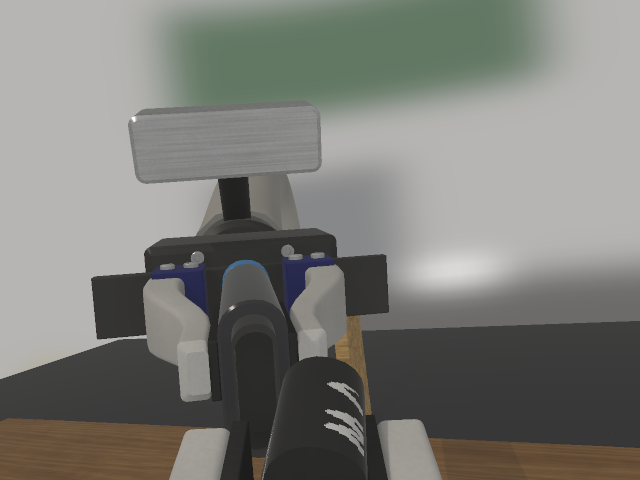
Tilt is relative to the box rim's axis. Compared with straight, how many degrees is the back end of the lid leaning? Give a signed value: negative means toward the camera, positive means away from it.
+14°
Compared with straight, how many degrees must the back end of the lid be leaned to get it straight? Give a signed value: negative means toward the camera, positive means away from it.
-14°
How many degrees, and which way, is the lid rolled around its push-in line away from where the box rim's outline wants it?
15° clockwise.
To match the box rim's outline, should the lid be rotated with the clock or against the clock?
against
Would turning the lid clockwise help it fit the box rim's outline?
No.
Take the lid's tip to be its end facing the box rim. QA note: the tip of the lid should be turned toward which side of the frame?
Left
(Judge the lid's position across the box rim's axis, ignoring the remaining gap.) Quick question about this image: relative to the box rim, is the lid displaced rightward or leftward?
It's displaced rightward.
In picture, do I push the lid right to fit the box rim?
No
